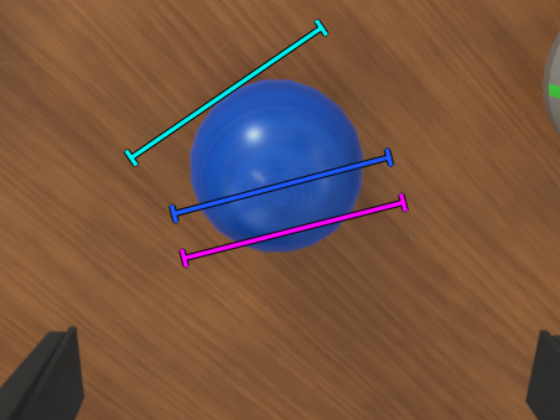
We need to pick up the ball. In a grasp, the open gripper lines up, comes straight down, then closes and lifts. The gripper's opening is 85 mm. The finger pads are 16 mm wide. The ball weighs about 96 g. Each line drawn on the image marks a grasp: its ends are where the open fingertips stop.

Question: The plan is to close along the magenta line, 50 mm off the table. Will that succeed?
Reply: No
